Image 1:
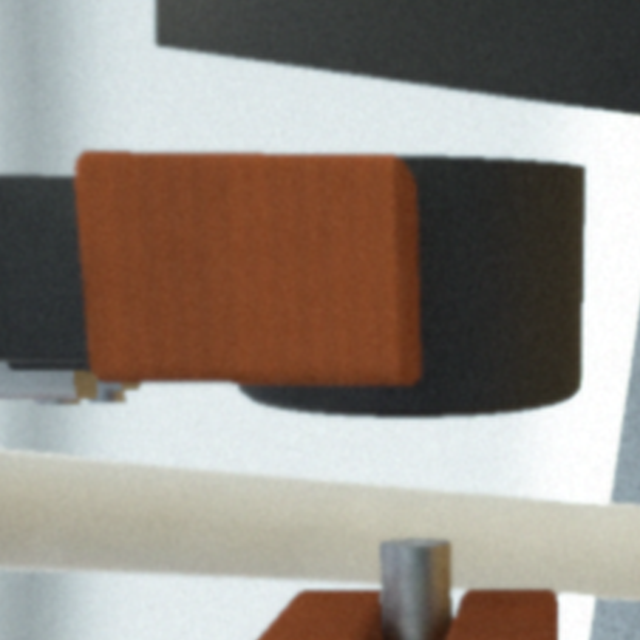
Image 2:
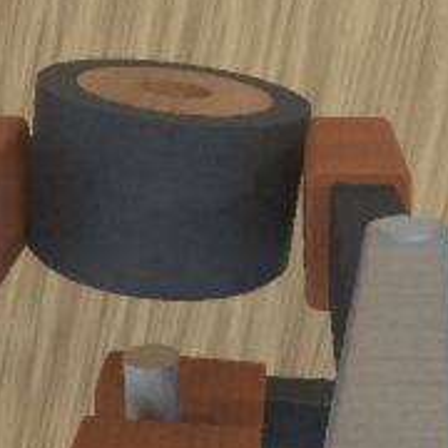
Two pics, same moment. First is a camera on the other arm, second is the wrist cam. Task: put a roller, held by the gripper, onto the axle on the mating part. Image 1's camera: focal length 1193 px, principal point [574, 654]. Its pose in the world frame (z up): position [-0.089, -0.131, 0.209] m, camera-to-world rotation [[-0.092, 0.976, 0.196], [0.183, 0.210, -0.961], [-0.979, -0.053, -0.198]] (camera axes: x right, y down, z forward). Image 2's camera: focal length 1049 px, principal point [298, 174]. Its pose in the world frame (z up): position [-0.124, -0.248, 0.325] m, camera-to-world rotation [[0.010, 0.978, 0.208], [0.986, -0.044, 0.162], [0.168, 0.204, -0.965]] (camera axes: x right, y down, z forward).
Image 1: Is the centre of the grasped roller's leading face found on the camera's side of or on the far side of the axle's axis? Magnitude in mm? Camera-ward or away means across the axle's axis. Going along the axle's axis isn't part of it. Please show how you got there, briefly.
Image 1: leading end at [414, 393], axle at [415, 542]
Image 2: leading end at [158, 249], axle at [151, 355]
Let g be the gap along the axis, d the offset away from image 1's camera, and s the offset to the right in image 1
s ≈ 0.3 mm
In image 1 it looks 13.7 mm out along the axis: 0.99 g + 0.12 d = 13.7
In image 2 it looks 1.4 mm across the axis (right is positive): -1.0 d + 0.03 s = 1.4
Solving: g = 14.0 mm, d = -1.4 mm
=> 1.4 mm to the camera's side
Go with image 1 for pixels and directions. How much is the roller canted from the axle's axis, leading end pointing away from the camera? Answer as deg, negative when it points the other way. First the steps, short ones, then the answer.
If it were straight, the roller would be seen about 90° from end-on
It's seen about 82° from end-on
Its back end leans 90 - 82 = 8° towards the camera, so its leading end points away from the camera
=> 8
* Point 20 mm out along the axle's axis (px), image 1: [408, 326]
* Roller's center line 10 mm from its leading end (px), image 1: [410, 280]
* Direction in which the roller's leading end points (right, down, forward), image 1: [-0.02, 0.94, 0.34]
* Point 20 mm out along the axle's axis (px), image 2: [144, 202]
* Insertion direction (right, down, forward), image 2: [-0.01, 0.95, 0.30]
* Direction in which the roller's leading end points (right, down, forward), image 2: [-0.14, 0.95, 0.28]
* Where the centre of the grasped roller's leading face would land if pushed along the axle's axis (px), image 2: [162, 354]
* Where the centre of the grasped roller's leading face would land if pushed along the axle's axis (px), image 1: [418, 544]
